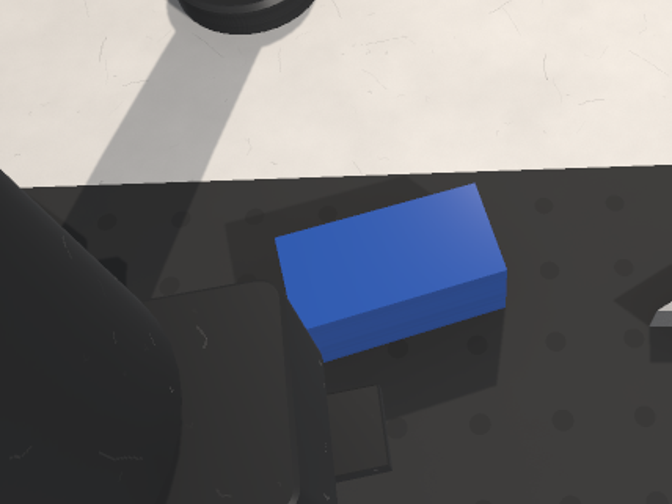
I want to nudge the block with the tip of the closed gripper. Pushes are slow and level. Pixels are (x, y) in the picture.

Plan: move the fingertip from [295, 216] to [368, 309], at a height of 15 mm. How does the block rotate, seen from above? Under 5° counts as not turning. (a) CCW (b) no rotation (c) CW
a

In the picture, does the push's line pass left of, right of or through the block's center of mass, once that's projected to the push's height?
Left of it

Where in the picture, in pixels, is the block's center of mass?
[395, 274]

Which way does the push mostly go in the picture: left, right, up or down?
down
